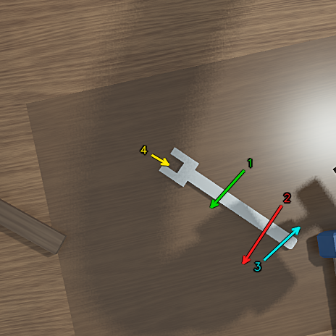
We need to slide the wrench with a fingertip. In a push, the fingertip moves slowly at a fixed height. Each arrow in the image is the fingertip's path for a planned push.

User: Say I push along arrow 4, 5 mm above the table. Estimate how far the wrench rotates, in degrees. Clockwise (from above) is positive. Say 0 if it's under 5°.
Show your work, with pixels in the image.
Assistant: The push goes from (152, 155) to (168, 164).
In the image, it goes mostly right.
The center of mass is at (224, 197).
The push's line passes through the center of mass.
Pushing right, through the center of mass, slides it with almost no turn.
Answer: 0
